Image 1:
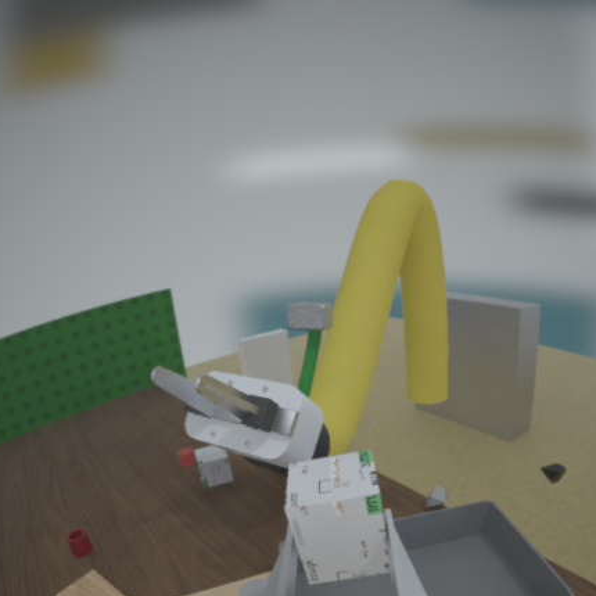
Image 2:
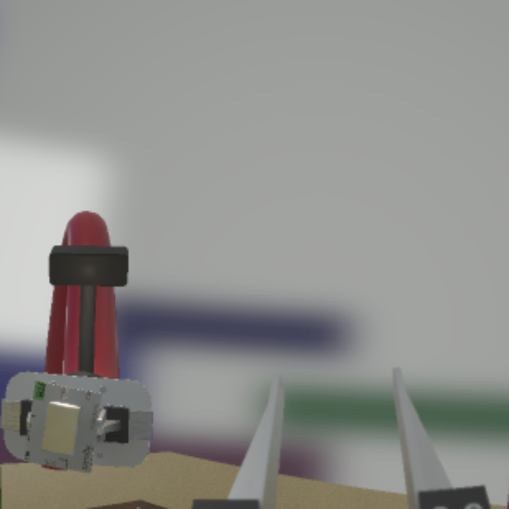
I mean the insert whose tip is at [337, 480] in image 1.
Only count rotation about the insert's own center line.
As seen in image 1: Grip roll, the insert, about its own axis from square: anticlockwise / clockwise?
Anticlockwise
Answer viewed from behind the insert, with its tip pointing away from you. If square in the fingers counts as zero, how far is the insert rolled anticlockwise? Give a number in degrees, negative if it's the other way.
6
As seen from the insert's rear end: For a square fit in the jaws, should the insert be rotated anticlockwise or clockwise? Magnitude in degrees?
Clockwise, 6 degrees
